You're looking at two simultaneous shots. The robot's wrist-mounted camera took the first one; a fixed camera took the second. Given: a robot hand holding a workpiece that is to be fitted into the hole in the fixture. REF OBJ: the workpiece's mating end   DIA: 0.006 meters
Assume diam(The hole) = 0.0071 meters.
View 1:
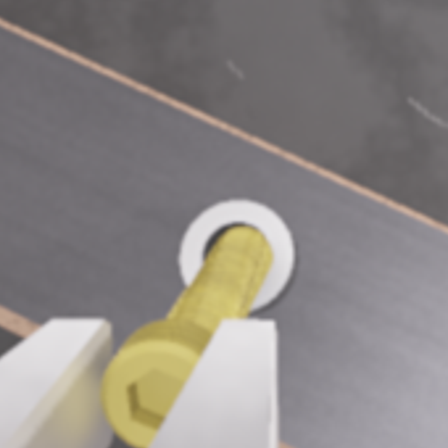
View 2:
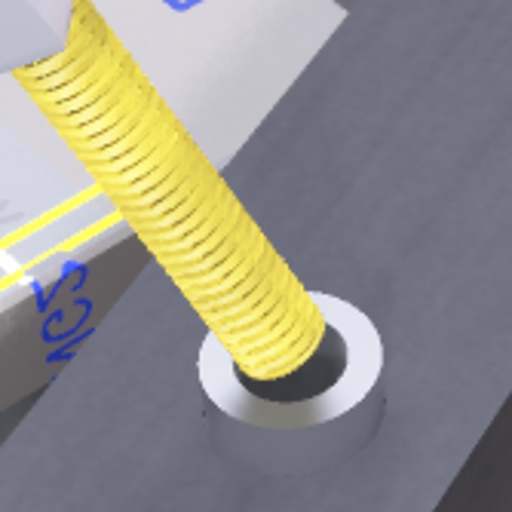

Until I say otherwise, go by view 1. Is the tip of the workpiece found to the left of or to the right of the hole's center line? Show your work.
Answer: Tip at (244, 254), hole at (236, 256)
Gap along the axis ≈ 2.8 mm
Pushed straight in, it lands at (249, 257)
Its miss has a component of 12.8 px to the right
Scale that way ≈ 10.0 px/mm
Offset = 12.8 / 10.0 = 1.3 mm
=> right

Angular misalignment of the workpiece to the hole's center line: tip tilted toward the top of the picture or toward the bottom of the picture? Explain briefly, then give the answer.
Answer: Tip at (244, 254)
30 mm back along its center line: (174, 373)
If it were straight, that would be at (183, 207)
The difference has a component of 162.8 px toward the bottom of the picture
At about 12.6 px/mm, that's 162.8 / 12.6 = 12.9 mm
Its back end leans asin(12.9 / 30) = 25° that way, so its tip points toward the top of the picture
=> up

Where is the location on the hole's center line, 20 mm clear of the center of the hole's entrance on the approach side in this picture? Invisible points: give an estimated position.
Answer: (198, 228)

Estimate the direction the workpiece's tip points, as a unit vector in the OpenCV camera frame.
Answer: [0.01, -0.21, 0.98]

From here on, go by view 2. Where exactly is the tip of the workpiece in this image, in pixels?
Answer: (283, 343)

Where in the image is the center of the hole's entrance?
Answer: (290, 358)

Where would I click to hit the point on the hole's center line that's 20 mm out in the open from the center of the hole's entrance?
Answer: (270, 121)

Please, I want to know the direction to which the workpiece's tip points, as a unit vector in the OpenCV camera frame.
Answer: [0.41, 0.73, 0.55]

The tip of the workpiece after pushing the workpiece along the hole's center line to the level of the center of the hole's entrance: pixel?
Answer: (286, 374)

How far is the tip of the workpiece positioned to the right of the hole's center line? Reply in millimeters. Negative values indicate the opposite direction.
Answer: -0.3

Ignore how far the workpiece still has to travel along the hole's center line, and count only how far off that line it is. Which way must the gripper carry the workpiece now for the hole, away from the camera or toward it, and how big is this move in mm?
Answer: Away from the camera, 1.2 mm.

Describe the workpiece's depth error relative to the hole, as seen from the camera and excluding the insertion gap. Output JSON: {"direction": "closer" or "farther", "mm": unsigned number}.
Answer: {"direction": "closer", "mm": 1.2}
